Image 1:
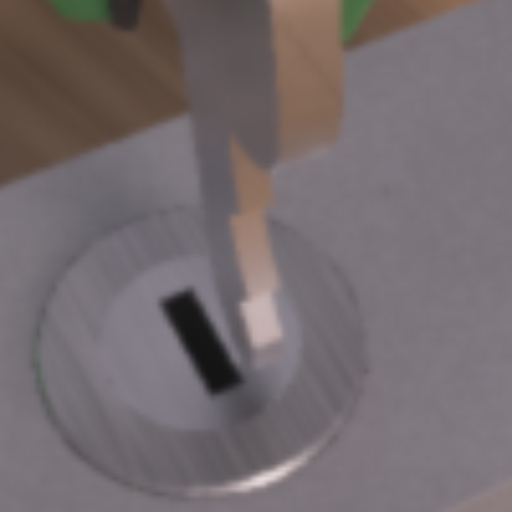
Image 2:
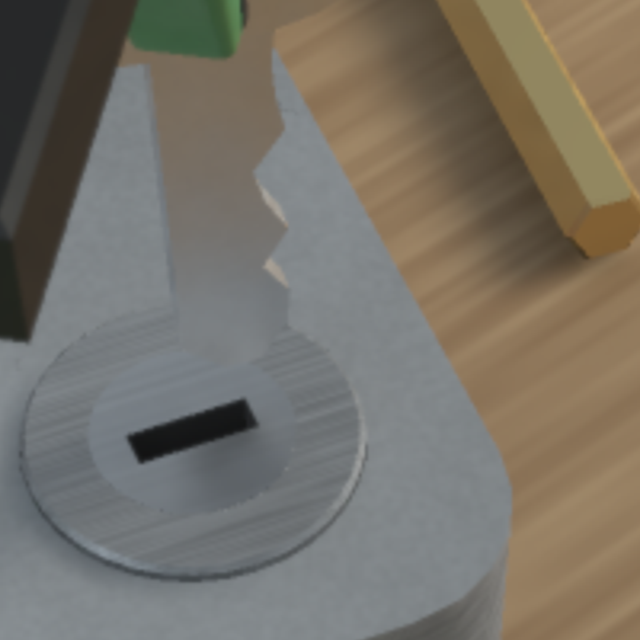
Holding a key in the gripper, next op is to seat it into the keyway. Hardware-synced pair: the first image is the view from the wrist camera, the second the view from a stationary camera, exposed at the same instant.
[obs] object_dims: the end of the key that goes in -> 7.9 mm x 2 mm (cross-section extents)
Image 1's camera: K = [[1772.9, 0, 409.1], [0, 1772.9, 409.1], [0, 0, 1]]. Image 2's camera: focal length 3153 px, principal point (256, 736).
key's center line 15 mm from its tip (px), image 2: (225, 201)
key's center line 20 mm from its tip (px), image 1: (232, 169)
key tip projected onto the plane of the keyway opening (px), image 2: (240, 391)
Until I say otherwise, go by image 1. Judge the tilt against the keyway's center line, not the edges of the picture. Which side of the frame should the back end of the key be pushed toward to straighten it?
Right
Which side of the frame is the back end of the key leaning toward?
Left
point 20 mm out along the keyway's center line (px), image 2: (181, 225)
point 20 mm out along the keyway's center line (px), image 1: (187, 177)
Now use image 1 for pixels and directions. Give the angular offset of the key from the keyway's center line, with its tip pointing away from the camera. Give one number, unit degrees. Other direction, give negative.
-2
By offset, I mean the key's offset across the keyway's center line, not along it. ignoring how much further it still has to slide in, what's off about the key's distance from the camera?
it's too close
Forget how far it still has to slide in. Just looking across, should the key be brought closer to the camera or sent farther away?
farther away
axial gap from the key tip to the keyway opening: 4.1 mm
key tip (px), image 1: (252, 349)
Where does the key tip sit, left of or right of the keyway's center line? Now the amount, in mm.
3.5 mm right
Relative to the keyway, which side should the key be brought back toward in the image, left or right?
Left
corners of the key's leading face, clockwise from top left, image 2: (217, 344), (252, 335), (261, 357), (226, 367)
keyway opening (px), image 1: (201, 341)
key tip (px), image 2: (239, 351)
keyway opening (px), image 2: (192, 431)
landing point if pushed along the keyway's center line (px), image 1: (253, 378)
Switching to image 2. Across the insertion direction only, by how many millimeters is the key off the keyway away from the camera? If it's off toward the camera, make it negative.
+3.3 mm
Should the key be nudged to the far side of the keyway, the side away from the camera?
No
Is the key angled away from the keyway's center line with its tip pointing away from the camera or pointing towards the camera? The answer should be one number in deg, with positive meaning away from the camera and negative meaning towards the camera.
2
